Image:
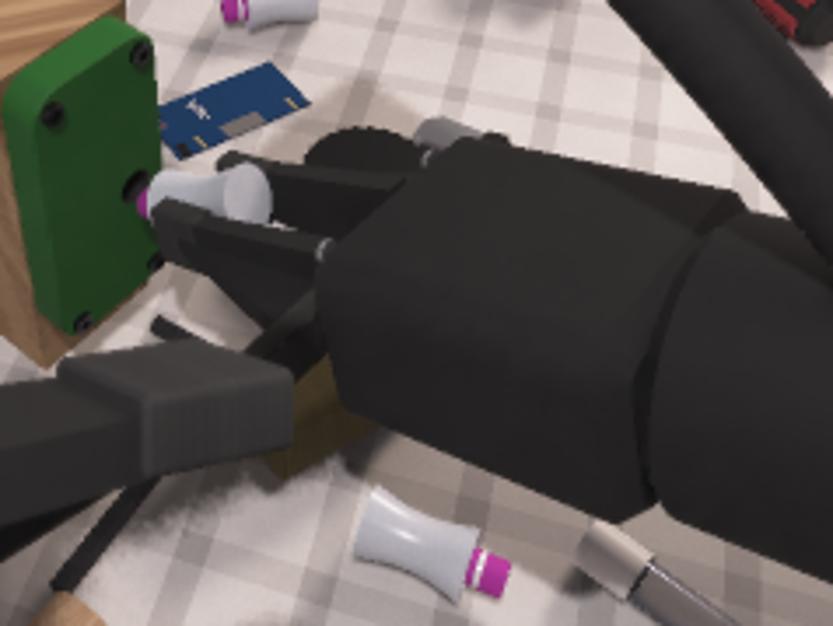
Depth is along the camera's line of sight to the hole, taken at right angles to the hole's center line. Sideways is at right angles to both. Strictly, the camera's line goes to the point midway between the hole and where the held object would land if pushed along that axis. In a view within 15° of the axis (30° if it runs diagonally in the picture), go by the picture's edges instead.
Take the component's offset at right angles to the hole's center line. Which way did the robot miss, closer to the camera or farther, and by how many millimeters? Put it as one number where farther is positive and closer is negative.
+3.8 mm
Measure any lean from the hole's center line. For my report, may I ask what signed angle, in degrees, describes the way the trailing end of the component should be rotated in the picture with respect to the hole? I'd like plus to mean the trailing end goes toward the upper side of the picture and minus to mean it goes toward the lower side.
-25°
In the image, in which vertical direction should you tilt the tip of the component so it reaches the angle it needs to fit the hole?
Up
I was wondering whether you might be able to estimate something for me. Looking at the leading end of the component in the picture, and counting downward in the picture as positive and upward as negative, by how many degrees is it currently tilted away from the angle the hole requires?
+25°
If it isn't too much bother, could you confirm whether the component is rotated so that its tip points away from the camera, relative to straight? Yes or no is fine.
Yes
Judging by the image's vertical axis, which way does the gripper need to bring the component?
Up
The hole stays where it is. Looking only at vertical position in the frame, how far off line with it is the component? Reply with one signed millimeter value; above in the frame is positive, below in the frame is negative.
-2.1 mm
